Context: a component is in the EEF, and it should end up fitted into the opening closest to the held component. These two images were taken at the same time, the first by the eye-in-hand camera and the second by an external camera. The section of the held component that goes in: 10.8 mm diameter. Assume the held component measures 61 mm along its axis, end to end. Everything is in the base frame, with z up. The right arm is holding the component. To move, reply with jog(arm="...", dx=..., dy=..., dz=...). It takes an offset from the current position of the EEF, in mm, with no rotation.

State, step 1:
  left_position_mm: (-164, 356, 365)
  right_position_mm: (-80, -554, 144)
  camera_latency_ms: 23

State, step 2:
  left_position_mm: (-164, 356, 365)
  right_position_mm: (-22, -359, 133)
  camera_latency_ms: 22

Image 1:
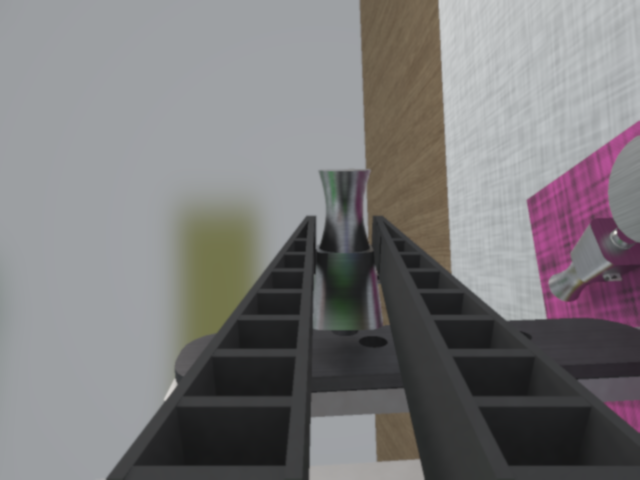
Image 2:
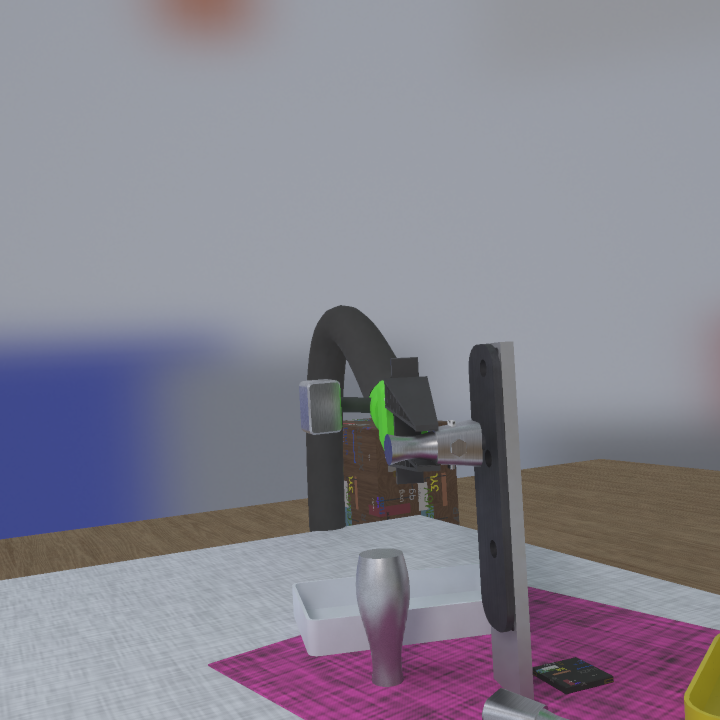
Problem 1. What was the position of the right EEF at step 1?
(-80, -554, 144)
